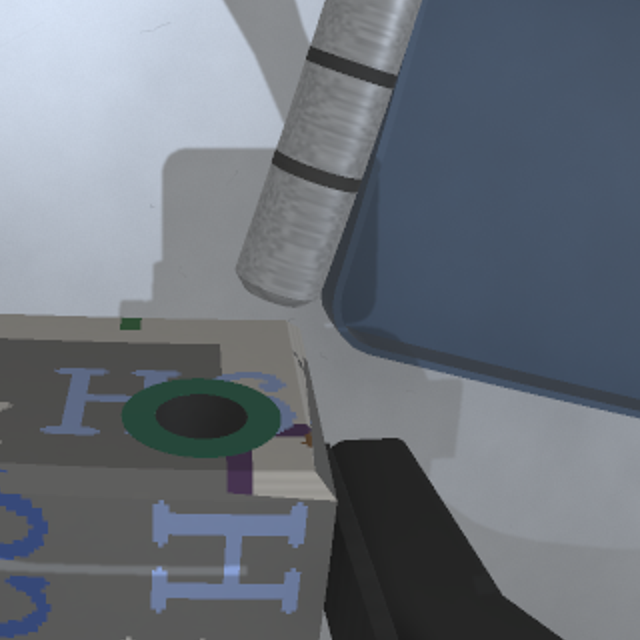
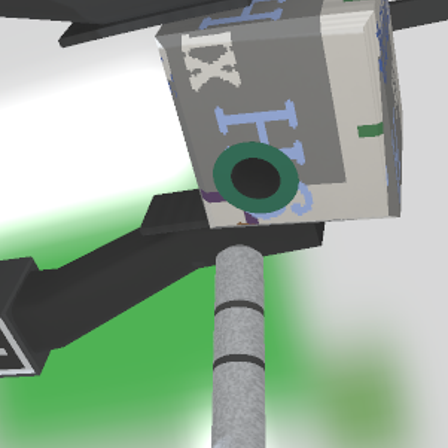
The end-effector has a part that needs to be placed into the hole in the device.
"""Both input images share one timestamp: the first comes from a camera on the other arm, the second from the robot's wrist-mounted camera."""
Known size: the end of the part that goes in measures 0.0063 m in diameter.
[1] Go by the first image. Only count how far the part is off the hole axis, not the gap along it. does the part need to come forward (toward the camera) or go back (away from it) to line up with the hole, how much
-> back, 1 mm
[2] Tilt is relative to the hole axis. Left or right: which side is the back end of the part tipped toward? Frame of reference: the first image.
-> Right
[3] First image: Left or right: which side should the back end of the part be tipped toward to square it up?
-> Left
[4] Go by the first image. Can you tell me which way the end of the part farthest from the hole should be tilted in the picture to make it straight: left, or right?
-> Left
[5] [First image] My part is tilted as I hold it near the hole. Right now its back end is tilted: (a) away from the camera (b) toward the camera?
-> a
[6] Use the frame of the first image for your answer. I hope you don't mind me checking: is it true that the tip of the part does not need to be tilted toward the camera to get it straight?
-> Yes
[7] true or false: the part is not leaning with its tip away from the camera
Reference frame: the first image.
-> true
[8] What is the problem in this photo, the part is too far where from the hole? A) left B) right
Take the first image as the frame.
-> B
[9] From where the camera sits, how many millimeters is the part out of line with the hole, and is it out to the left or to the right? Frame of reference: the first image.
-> 5 mm, to the right
